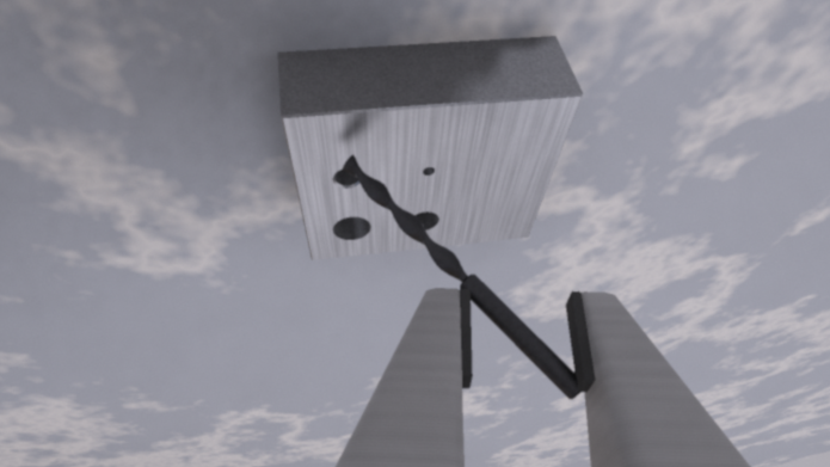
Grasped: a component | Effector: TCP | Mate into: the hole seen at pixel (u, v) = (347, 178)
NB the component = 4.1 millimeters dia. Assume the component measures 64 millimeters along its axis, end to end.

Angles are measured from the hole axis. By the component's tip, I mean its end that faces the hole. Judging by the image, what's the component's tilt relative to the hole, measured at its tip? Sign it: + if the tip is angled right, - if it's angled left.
-33°

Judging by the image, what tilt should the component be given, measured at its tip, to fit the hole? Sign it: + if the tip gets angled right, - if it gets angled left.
33°

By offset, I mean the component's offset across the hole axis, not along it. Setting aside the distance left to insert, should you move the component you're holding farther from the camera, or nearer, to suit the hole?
Farther

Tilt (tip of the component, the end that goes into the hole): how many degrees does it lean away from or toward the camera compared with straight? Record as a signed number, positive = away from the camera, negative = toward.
-9°

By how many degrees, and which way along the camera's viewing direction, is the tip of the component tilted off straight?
9° toward the camera
